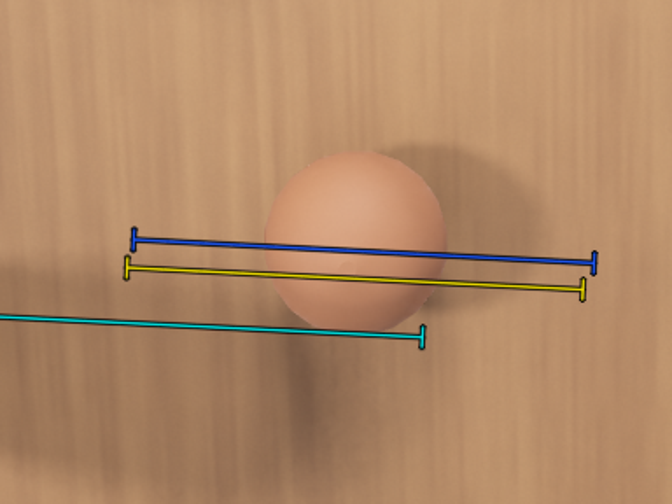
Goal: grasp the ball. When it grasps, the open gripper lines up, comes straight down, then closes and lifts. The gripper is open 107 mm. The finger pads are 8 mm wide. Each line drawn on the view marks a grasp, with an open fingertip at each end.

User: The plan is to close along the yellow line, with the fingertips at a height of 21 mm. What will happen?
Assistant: It's held firmly, and lifts cleanly.
